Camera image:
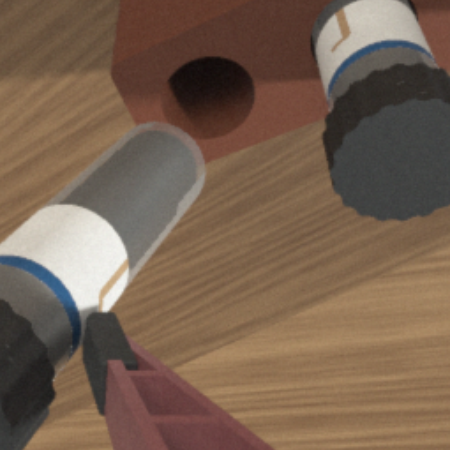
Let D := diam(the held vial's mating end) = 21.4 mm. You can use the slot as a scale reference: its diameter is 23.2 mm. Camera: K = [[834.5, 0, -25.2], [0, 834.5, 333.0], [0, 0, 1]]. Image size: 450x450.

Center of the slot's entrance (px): [207, 99]
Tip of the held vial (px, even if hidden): [159, 167]
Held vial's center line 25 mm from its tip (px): [119, 209]
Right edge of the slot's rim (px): [255, 96]
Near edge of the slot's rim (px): [208, 56]
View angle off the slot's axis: 28°
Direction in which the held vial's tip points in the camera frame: [0.48, -0.48, 0.73]
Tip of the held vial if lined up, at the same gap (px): [210, 181]
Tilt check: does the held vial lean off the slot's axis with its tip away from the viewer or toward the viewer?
Away
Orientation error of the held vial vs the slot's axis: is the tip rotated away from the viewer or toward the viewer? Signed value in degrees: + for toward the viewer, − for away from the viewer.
-13
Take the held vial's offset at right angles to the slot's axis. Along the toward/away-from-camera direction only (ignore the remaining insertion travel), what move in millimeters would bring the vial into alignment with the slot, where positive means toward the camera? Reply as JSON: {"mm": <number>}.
{"mm": -4.1}
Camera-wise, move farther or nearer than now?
Farther
